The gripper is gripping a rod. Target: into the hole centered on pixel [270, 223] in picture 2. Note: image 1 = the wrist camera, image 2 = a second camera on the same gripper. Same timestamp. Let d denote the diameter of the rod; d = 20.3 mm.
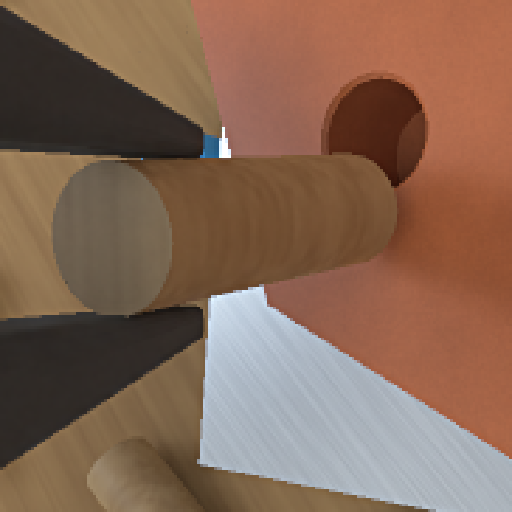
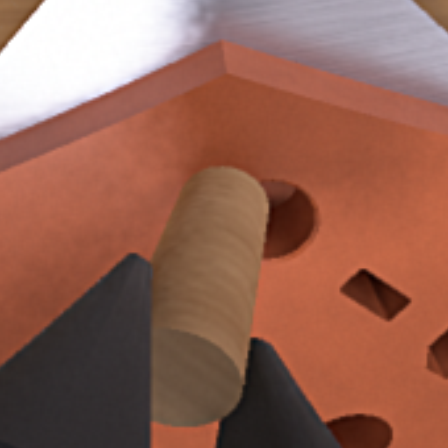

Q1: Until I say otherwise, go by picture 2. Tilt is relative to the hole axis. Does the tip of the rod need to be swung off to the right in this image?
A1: No.
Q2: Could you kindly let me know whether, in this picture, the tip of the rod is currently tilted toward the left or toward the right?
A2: The tip is tilted toward the right.
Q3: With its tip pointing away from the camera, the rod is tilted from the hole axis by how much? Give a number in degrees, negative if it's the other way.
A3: 4
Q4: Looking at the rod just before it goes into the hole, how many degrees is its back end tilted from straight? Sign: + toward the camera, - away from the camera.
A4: +4°
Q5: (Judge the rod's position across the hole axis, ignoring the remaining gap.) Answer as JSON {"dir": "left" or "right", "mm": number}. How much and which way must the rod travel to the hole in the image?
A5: {"dir": "right", "mm": 10.1}
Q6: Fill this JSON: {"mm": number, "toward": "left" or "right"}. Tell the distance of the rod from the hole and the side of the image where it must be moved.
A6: {"mm": 10.1, "toward": "right"}
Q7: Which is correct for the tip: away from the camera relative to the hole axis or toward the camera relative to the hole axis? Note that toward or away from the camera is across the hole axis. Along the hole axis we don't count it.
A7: Toward
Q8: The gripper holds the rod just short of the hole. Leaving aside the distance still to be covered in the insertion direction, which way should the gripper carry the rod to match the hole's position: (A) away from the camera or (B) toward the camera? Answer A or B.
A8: A
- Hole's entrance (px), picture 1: (372, 134)
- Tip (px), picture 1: (347, 209)
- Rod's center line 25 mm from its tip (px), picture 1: (270, 219)
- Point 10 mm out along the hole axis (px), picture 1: (343, 126)
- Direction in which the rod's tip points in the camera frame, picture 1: [0.46, -0.07, 0.88]
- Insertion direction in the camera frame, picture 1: [0.52, 0.08, 0.85]
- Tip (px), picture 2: (223, 207)
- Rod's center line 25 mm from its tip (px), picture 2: (207, 262)
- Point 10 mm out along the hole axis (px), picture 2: (274, 245)
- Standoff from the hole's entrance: 7.7 mm
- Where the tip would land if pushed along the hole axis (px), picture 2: (221, 191)
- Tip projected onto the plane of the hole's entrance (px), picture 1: (370, 213)
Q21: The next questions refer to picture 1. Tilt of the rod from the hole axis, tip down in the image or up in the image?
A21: Up
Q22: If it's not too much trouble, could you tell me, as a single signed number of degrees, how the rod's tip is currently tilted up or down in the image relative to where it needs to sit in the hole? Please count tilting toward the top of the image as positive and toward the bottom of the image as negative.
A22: +8°
